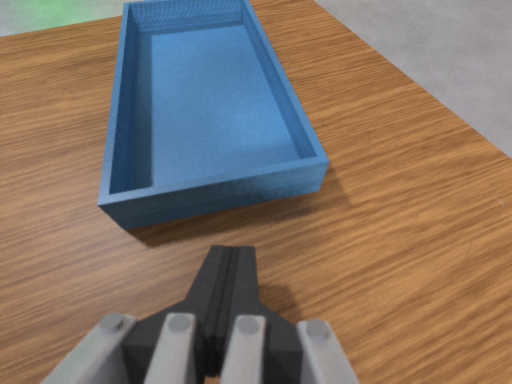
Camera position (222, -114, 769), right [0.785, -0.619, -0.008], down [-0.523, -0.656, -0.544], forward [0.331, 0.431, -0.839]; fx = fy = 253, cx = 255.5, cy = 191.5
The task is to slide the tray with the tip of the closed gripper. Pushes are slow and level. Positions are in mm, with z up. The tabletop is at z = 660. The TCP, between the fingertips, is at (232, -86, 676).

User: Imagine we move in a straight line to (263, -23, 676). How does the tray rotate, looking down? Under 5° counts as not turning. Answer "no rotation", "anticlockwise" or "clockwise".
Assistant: no rotation

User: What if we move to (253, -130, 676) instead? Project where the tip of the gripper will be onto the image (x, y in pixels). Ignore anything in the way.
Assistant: (363, 329)

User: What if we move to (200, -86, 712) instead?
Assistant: (94, 302)
